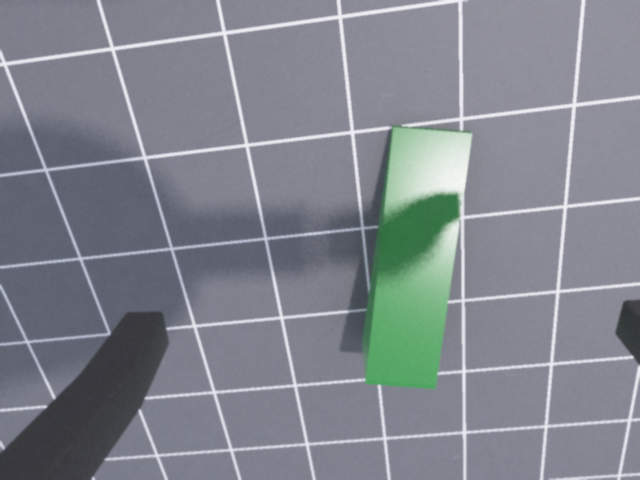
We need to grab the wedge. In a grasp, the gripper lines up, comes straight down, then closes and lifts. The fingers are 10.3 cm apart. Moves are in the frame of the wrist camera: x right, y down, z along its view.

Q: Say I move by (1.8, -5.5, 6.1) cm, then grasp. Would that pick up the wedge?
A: No

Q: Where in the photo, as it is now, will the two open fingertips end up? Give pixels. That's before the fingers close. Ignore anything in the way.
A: (270, 141) and (571, 130)

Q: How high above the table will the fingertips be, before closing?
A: 1.1 cm

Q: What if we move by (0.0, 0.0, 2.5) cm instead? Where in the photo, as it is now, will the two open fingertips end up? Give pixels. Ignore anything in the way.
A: (192, 313) and (567, 304)

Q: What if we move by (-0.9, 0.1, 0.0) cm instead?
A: (126, 332) and (577, 321)
